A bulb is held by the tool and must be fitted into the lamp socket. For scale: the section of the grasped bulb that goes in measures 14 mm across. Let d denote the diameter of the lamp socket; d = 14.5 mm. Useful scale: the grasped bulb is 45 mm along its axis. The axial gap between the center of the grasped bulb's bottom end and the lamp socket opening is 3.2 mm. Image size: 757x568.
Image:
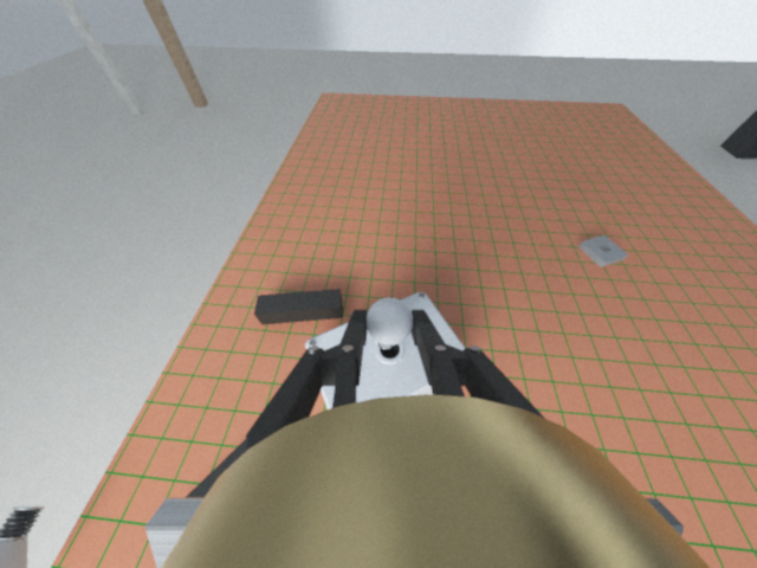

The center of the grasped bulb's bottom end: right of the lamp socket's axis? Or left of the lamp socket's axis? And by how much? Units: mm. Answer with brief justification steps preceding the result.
Bottom at [385, 340], lamp socket at [389, 349]
Gap along the axis ≈ 3.2 mm
Pushed straight in, it lands at [384, 342]
Its miss has a component of 5.2 px left
Scale that way ≈ 1.4 px/mm
Offset = 5.2 / 1.4 = 3.7 mm
So: left, 3.7 mm
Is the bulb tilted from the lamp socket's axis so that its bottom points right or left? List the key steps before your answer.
Bottom at [385, 340]
30 mm back along its center line: [389, 322]
If it were straight, that would be at [386, 319]
The difference has a component of 3.5 px right
At about 1.62 px/mm, that's 3.5 / 1.62 = 2.2 mm
Its upper end leans asin(2.2 / 30) = 4° that way, so its bottom points left
So: left
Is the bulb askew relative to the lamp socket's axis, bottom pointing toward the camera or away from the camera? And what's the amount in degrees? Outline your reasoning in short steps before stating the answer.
If it were straight, the bulb would be seen about 24° from end-on
It's seen about 22° from end-on
Its upper end leans 24 - 22 = 2° toward the camera, so its bottom points away from the camera
So: away, 2 deg
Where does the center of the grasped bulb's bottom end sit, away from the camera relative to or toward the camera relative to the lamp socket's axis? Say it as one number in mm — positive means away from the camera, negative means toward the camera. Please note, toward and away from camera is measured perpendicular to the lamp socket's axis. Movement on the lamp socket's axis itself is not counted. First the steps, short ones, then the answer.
Bottom at [385, 340], lamp socket at [389, 349]
Gap along the axis ≈ 3.2 mm
Pushed straight in, it lands at [384, 342]
Its miss has a component of 6.8 px away from the camera
Scale that way ≈ 1.32 px/mm
Offset = 6.8 / 1.32 = 5.2 mm
So: 5.2
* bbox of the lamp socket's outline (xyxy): [379, 339, 399, 359]
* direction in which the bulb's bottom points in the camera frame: [-0.07, 0.55, 0.83]
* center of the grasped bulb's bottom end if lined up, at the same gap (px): [389, 347]
